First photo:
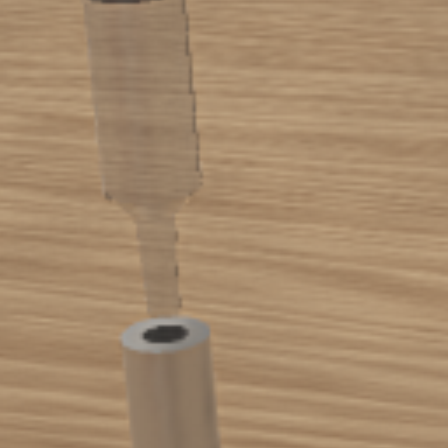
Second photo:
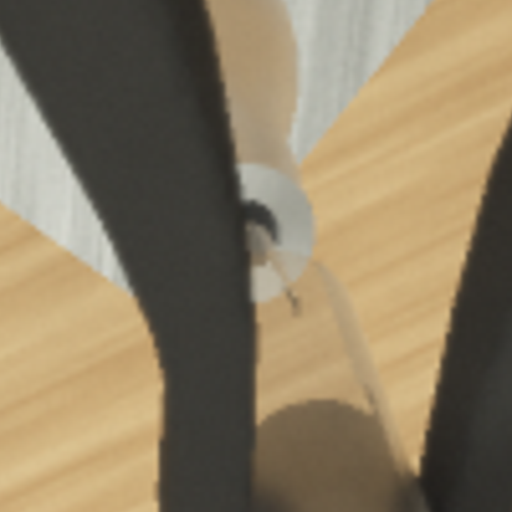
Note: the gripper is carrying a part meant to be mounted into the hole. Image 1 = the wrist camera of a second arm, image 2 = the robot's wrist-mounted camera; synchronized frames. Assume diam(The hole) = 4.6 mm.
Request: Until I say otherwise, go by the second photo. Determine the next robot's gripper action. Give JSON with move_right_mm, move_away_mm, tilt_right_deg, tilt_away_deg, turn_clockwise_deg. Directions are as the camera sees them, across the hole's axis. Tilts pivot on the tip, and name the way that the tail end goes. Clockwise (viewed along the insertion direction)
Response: {"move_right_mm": 0.0, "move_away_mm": 0.1, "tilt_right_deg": 0, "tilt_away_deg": 0, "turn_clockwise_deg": 0}
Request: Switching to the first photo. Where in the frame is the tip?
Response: (164, 312)
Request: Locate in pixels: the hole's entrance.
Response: (165, 334)
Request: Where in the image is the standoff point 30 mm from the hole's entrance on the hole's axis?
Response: (137, 43)
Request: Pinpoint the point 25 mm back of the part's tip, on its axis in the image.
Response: (141, 70)
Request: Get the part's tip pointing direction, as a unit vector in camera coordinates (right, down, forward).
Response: [0.09, 0.95, 0.29]
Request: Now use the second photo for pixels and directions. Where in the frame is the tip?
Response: (246, 248)
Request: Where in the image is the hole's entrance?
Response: (242, 235)
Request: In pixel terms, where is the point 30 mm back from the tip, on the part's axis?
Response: (308, 455)
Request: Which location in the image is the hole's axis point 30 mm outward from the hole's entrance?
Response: (301, 437)
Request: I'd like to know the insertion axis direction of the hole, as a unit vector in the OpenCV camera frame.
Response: [-0.03, -0.56, 0.83]
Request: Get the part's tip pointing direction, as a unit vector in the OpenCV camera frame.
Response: [-0.04, -0.56, 0.83]
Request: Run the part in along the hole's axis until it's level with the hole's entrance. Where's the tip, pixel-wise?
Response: (242, 234)
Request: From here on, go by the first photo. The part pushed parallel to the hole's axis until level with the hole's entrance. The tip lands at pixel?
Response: (166, 333)
